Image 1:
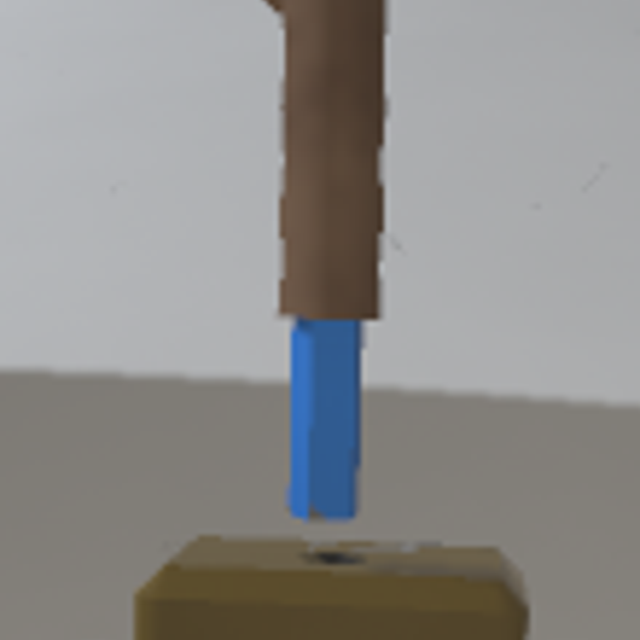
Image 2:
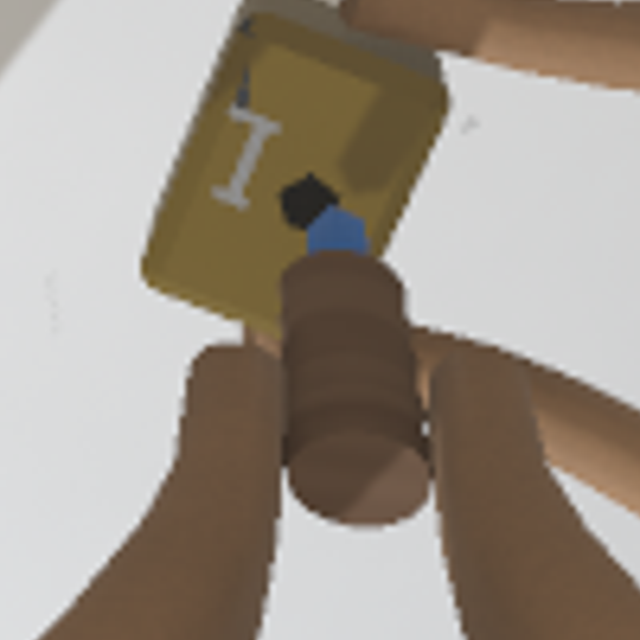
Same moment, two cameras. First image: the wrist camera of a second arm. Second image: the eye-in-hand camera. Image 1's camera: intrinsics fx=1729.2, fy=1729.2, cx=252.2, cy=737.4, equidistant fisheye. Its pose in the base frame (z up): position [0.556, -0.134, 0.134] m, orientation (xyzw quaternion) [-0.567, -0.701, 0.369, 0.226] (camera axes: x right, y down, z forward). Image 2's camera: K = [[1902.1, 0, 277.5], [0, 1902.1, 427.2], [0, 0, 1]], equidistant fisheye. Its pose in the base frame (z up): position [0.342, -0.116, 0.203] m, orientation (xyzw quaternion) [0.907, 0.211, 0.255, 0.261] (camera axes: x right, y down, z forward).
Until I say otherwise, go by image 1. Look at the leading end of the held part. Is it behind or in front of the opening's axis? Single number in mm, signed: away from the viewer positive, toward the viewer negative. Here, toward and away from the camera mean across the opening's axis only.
-3.1

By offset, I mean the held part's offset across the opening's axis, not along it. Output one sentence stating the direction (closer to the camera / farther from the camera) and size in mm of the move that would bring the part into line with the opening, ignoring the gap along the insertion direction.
Move it 3.1 mm farther from the camera.

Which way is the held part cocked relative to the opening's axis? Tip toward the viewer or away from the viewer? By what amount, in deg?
Away, 1.4 deg

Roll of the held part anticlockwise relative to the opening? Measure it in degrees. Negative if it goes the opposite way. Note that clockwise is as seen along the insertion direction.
13.4
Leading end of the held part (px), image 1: (325, 517)
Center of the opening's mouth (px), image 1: (333, 558)
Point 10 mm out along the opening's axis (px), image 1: (337, 435)
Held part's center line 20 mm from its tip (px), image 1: (330, 262)
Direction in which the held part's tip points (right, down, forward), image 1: [-0.01, 0.96, 0.27]
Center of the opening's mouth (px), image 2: (308, 204)
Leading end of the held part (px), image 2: (336, 232)
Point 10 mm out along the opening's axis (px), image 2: (308, 237)
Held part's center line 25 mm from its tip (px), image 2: (346, 333)
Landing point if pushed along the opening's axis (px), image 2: (336, 220)
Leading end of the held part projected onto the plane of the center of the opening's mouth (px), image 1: (324, 563)

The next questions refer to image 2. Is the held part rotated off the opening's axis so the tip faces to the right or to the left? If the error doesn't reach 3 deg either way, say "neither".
neither

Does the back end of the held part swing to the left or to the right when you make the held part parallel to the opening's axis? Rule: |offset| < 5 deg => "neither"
neither
